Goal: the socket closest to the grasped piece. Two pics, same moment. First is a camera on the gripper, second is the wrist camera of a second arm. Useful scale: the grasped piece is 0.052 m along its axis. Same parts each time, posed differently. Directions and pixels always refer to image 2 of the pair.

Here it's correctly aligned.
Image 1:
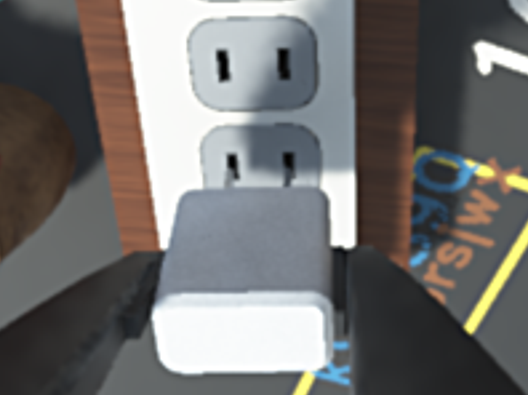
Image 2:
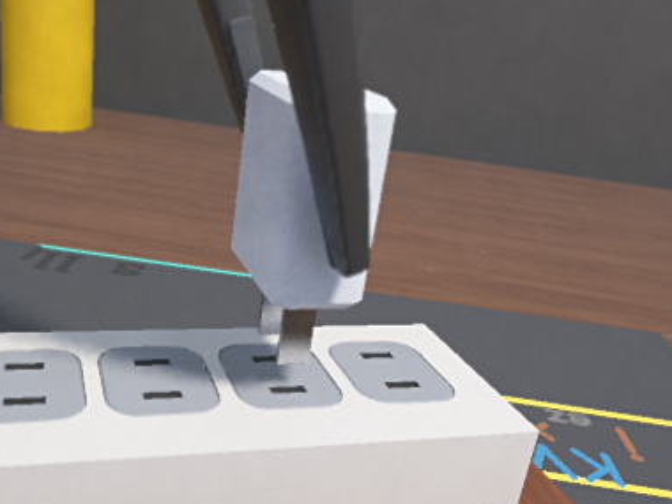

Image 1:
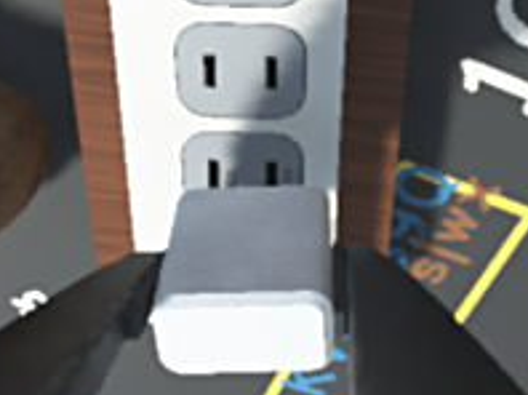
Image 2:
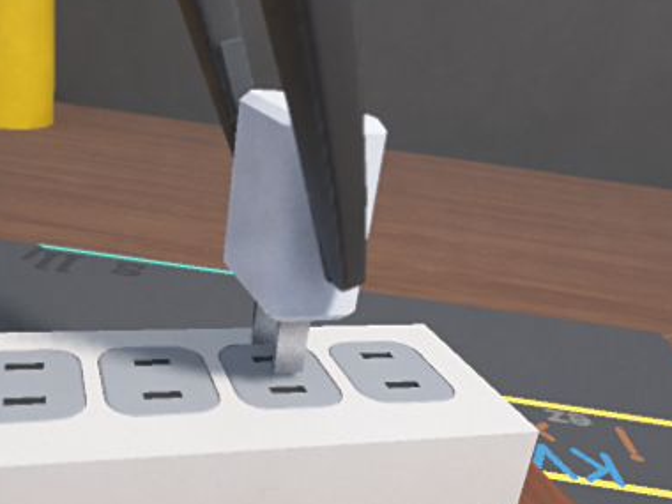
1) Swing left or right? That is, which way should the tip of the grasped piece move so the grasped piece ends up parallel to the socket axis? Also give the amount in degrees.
0.0°

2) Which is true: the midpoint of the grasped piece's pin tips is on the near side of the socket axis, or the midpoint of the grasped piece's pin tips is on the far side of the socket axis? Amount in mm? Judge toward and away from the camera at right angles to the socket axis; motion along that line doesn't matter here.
Far side, 3.8 mm

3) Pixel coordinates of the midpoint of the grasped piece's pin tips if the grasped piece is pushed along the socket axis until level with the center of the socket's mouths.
(274, 364)

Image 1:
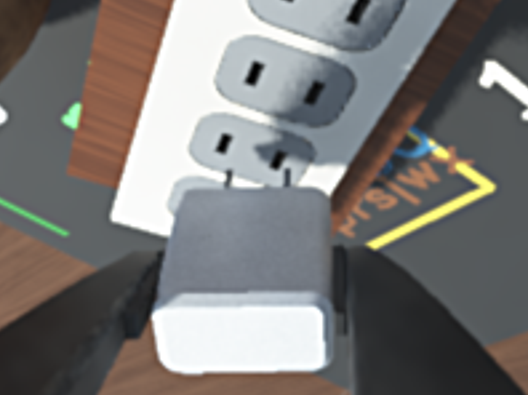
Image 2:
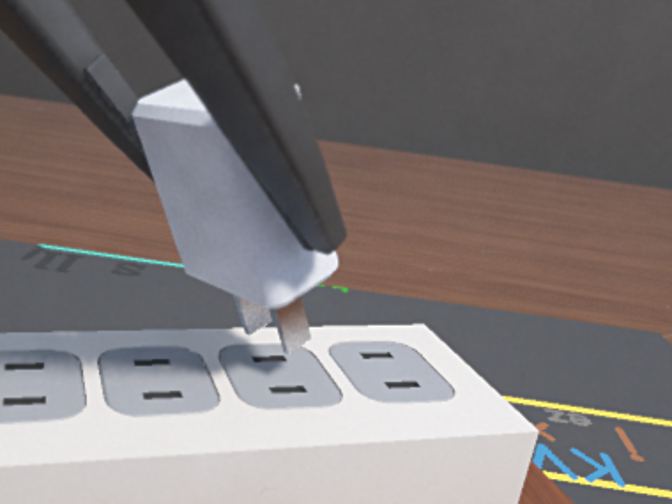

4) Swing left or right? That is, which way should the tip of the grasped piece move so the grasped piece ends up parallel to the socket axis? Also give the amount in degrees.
Left, 20.0°

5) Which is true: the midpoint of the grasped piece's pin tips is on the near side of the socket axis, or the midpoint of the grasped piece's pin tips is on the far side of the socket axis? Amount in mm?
Far side, 2.9 mm

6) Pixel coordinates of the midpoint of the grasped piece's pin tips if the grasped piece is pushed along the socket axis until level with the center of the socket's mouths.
(274, 366)

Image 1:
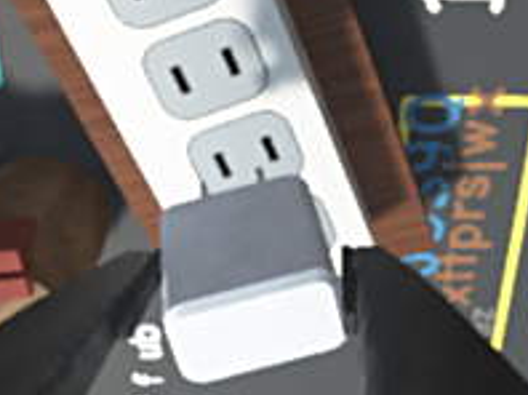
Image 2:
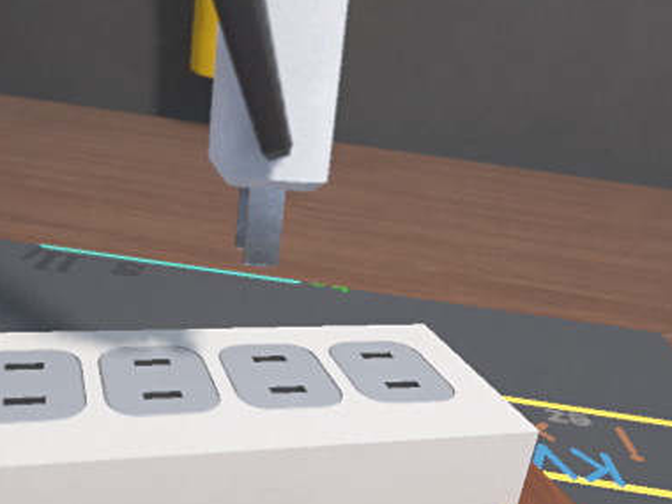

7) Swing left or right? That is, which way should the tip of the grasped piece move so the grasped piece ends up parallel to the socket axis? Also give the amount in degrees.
Left, 1.8°

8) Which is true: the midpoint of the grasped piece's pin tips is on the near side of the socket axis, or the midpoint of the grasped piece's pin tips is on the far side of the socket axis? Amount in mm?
Near side, 2.3 mm

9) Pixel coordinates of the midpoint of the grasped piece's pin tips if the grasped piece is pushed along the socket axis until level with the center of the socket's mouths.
(241, 374)

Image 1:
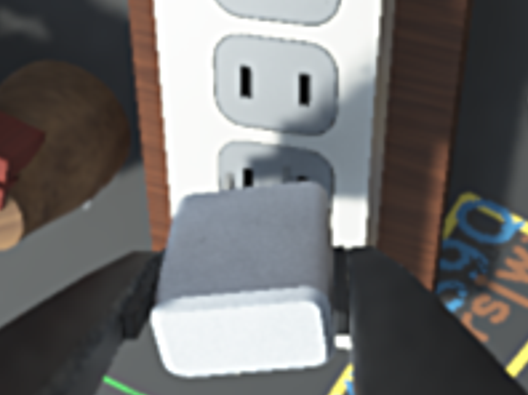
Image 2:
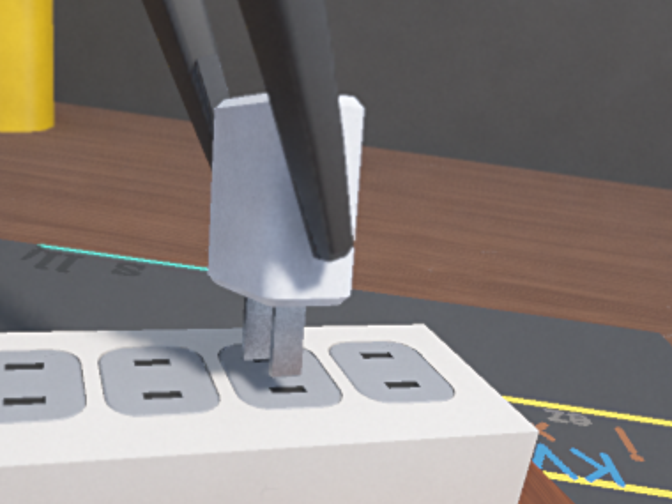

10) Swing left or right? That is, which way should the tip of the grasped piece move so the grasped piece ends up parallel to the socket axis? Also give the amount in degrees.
Left, 4.5°

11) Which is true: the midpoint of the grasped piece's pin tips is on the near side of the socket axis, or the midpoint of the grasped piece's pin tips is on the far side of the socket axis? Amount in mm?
Near side, 3.5 mm

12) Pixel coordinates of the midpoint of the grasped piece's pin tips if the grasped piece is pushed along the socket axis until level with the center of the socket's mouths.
(268, 380)
